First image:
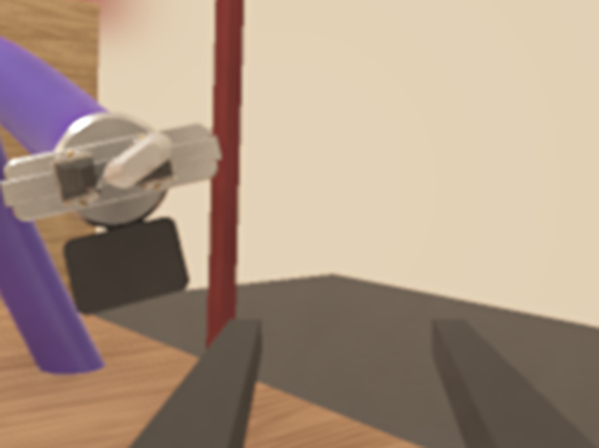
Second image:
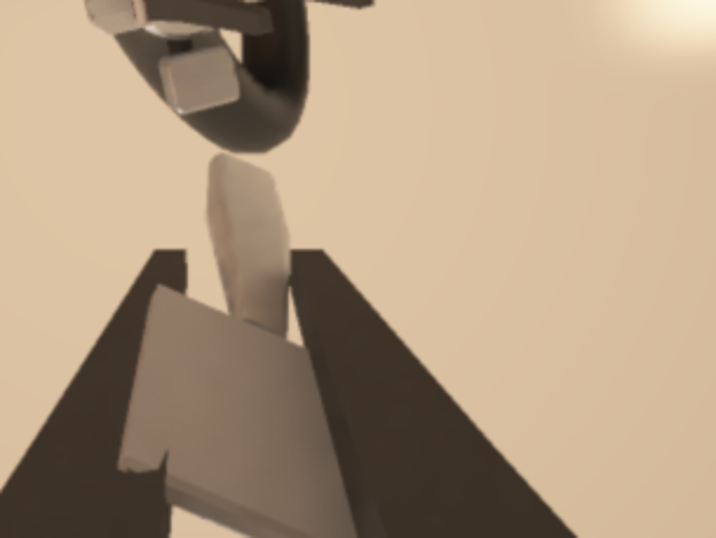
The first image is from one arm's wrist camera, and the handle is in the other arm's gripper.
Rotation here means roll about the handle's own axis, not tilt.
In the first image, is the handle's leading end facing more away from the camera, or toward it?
toward
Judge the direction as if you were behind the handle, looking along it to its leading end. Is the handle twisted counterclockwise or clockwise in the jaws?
clockwise
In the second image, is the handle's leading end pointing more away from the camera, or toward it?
away
